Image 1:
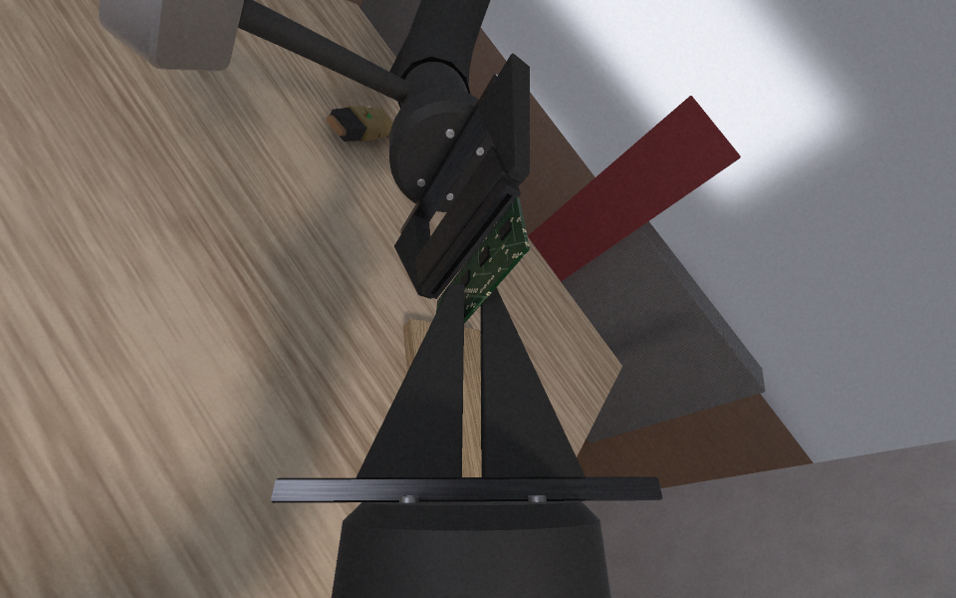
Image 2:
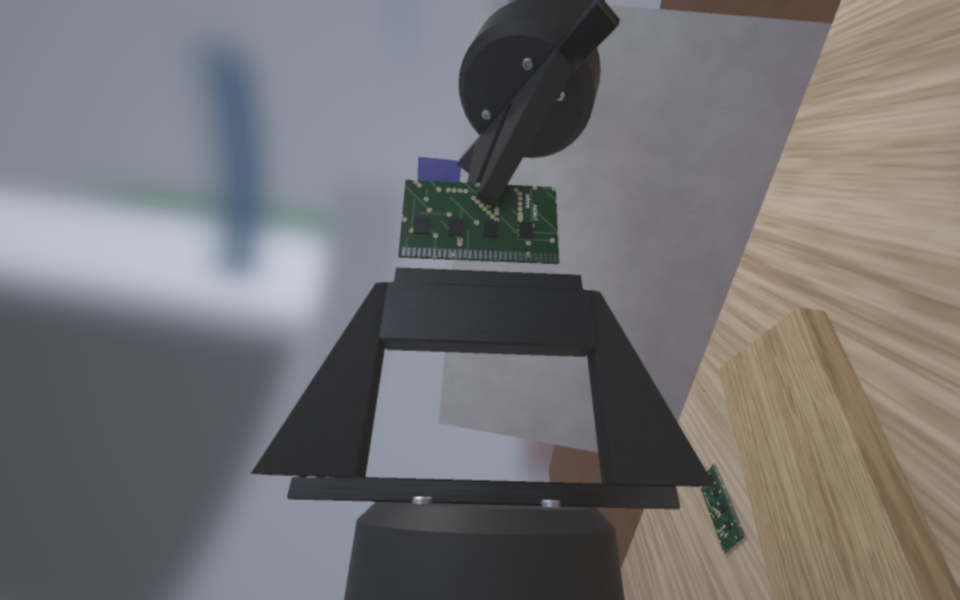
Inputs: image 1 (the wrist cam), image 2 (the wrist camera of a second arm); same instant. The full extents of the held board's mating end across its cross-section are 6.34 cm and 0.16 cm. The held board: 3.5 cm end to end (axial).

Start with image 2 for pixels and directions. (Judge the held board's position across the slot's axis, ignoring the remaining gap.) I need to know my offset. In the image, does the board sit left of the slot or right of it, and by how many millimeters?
Left of it, 4 mm
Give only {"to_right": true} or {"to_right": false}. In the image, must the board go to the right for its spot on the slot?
{"to_right": true}
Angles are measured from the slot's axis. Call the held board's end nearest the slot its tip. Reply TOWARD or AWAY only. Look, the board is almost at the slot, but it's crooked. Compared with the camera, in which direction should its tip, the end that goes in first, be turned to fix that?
TOWARD
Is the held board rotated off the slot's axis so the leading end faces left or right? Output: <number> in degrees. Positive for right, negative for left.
0
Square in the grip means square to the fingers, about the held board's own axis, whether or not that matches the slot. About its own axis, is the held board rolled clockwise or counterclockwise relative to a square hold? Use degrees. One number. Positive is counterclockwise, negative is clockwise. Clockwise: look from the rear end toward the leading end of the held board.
-29
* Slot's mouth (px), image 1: [467, 250]
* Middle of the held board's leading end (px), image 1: [473, 254]
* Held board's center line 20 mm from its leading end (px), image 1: [473, 284]
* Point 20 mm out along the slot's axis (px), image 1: [474, 281]
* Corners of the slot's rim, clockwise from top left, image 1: [507, 194], [511, 197], [435, 294], [430, 293]
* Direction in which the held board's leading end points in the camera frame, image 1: [-0.01, -0.67, 0.74]
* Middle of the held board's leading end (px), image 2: [479, 260]
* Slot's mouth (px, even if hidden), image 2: [488, 275]
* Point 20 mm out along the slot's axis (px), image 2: [489, 234]
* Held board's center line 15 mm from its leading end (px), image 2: [480, 226]
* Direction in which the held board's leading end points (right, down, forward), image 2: [-0.02, 0.96, -0.29]
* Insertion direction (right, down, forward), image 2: [-0.02, 0.88, -0.47]
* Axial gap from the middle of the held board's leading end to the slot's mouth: 7 mm
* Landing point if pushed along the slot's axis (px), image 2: [478, 275]
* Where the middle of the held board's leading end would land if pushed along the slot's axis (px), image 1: [471, 244]
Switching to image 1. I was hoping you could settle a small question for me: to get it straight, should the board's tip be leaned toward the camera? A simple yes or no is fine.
Yes
